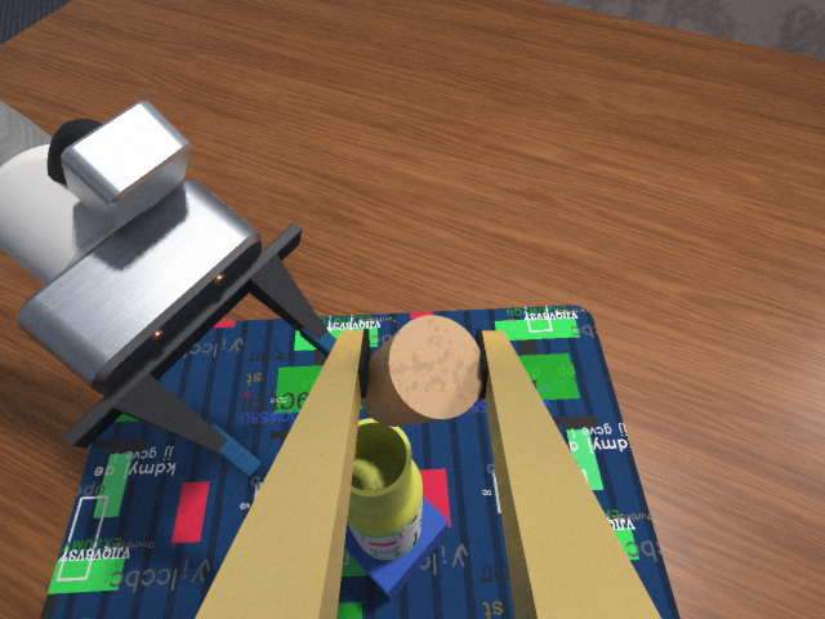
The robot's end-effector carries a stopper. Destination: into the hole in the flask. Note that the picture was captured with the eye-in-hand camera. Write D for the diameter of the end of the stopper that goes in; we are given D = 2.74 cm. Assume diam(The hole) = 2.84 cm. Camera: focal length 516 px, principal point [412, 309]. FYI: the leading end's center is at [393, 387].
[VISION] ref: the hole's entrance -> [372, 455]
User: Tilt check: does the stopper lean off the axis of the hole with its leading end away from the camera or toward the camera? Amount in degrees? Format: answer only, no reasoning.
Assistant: away, 17.9 degrees

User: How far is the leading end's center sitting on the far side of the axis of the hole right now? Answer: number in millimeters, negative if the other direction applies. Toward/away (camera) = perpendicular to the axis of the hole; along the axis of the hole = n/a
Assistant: 5.0

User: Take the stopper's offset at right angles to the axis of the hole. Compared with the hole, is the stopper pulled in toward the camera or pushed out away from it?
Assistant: Pushed out

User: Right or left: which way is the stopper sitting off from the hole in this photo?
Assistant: right

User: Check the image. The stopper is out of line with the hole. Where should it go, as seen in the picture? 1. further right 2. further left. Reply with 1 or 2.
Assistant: 2
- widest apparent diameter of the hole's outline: 71 px
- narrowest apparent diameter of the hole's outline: 67 px
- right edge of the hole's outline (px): [406, 449]
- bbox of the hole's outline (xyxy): [337, 422, 406, 491]
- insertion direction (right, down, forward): [0.01, 0.55, 0.84]
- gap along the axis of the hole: 50.5 mm
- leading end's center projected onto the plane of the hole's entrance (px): [397, 439]
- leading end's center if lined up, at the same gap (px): [361, 407]
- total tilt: 26.7 degrees
